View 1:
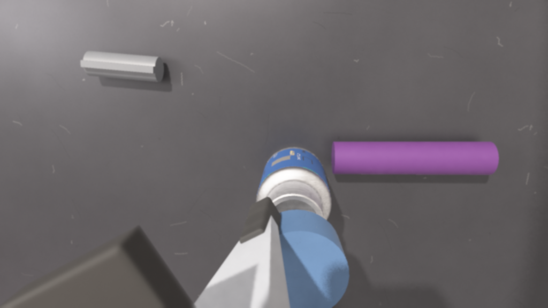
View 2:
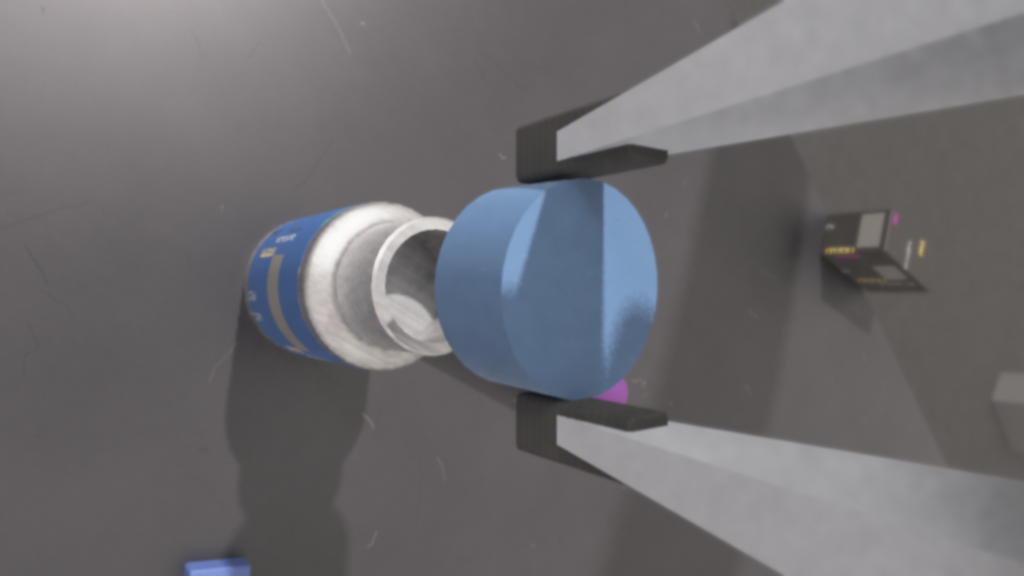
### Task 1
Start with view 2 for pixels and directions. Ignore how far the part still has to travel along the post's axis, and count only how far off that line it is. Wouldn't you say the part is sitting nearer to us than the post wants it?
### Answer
No
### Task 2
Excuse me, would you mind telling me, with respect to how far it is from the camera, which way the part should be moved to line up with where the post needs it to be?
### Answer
Nearer the camera
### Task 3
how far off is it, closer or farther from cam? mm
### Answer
farther, 1.4 mm
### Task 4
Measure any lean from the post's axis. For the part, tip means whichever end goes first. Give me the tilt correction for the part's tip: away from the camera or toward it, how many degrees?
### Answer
Away from the camera, 2°
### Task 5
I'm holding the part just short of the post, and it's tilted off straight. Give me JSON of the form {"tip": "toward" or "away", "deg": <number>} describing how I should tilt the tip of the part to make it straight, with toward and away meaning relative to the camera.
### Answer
{"tip": "away", "deg": 2}
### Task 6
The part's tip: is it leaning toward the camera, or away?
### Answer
toward
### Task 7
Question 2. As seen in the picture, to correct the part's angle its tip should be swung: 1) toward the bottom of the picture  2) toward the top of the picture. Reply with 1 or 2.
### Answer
1
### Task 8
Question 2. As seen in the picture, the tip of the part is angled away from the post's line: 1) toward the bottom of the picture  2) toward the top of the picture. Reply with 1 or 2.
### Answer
2
